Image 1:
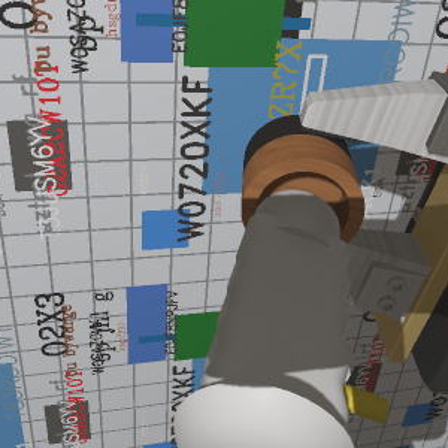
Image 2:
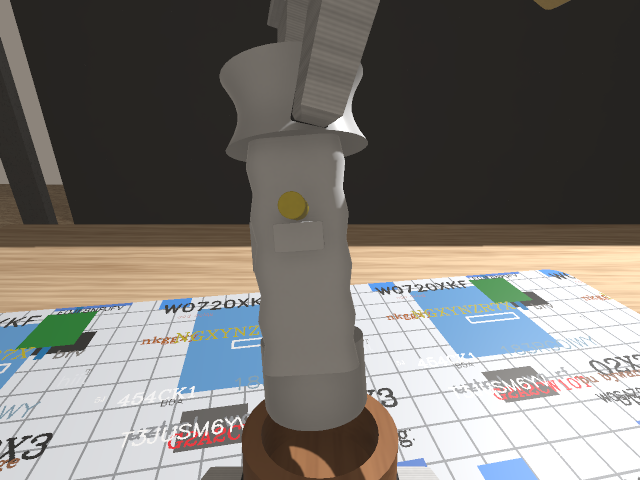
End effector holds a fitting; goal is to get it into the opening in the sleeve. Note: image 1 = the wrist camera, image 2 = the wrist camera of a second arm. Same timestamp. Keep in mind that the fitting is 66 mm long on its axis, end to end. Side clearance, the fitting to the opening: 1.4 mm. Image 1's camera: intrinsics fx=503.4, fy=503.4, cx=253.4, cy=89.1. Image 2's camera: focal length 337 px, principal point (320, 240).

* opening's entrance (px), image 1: (302, 211)
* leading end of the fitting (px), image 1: (296, 223)
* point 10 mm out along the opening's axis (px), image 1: (305, 237)
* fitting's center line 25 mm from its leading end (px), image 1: (283, 304)
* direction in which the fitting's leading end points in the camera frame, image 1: [0.18, -0.42, 0.89]
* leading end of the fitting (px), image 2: (316, 402)
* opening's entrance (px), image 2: (319, 427)
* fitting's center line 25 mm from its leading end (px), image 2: (307, 283)
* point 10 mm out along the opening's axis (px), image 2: (319, 383)
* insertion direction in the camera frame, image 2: [0.00, 0.98, 0.18]
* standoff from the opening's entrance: 4.5 mm
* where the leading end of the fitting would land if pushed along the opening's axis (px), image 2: (316, 421)
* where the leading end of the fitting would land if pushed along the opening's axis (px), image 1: (295, 212)

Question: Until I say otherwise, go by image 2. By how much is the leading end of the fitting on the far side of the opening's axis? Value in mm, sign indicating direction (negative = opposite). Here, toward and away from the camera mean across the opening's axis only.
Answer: 1.7

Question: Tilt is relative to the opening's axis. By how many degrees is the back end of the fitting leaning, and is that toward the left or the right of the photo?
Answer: 4°, toward the left.

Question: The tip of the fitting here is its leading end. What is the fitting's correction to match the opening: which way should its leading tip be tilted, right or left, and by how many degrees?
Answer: Left, 4 degrees

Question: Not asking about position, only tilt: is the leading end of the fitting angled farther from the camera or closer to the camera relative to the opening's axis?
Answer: closer

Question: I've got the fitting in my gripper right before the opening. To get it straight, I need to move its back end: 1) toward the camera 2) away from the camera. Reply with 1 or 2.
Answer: 1

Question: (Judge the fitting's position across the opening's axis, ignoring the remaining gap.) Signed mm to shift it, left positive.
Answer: -0.7 mm

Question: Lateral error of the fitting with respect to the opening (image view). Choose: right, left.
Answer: Left

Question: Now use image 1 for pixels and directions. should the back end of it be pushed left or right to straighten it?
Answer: right
